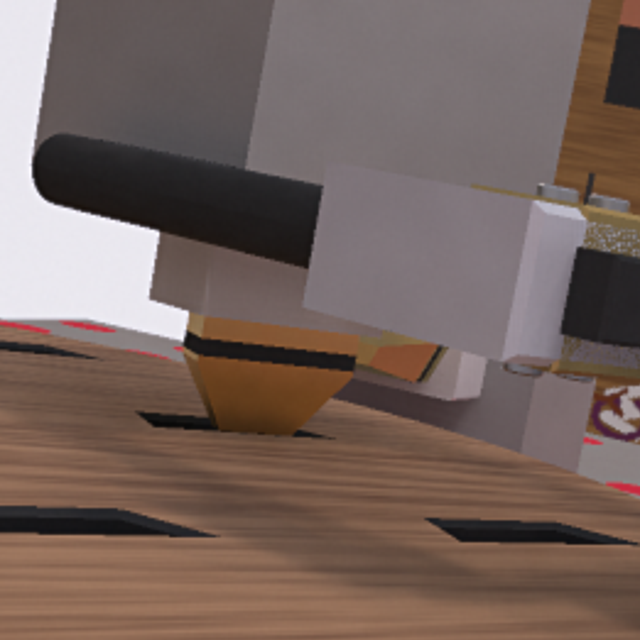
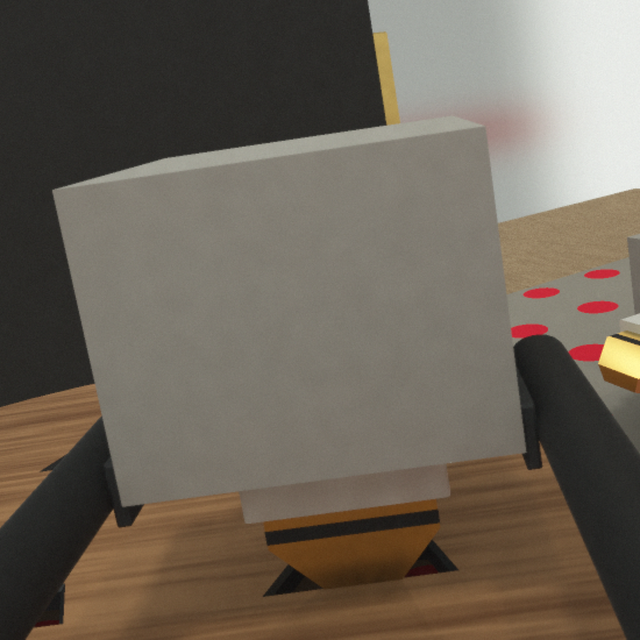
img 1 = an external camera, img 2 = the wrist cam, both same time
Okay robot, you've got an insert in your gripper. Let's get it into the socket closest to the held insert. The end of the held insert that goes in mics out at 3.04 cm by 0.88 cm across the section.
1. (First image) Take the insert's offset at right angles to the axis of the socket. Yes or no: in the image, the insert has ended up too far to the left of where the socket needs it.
No
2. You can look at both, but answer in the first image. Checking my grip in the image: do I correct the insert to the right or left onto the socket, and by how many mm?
Left, 3.6 mm
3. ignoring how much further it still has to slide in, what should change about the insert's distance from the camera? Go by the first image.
make it farther
